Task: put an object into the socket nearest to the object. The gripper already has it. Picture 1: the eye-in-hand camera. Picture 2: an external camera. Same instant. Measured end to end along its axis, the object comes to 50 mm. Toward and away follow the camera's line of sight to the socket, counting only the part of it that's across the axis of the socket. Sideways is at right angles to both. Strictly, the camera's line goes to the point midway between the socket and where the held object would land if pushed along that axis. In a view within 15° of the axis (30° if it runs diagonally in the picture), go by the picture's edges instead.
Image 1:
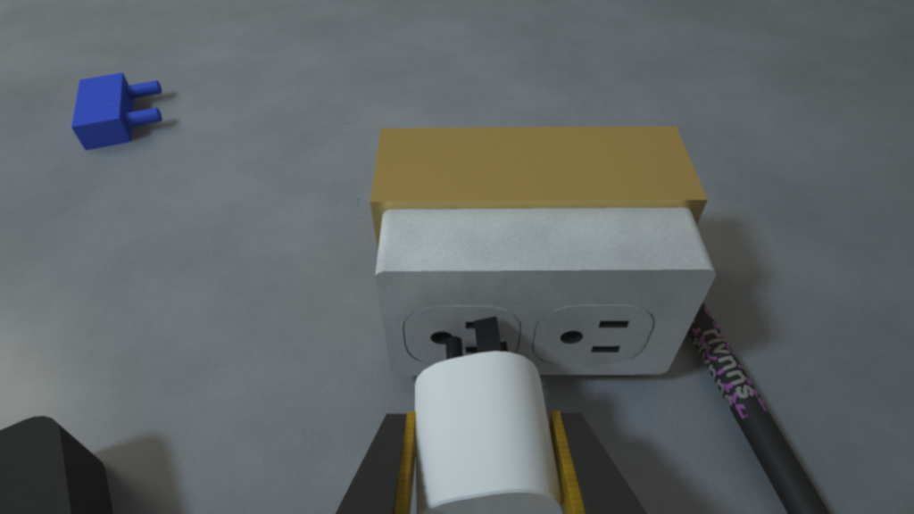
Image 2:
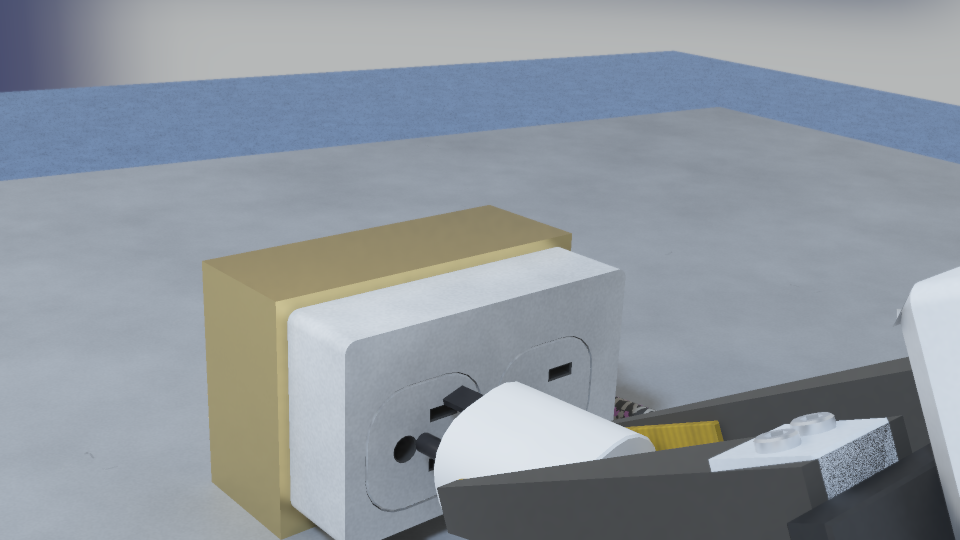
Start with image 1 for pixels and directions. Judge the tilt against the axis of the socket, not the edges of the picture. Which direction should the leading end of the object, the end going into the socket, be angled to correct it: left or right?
right
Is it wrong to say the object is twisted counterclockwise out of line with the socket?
No
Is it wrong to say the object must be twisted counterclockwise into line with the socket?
Yes
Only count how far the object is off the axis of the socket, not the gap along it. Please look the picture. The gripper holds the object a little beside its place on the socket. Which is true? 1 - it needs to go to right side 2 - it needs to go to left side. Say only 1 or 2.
2
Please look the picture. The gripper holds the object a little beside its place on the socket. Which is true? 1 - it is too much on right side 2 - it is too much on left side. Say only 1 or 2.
1
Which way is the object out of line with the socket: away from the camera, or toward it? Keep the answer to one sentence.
It is out of line toward the camera.
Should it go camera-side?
No.
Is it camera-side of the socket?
Yes.
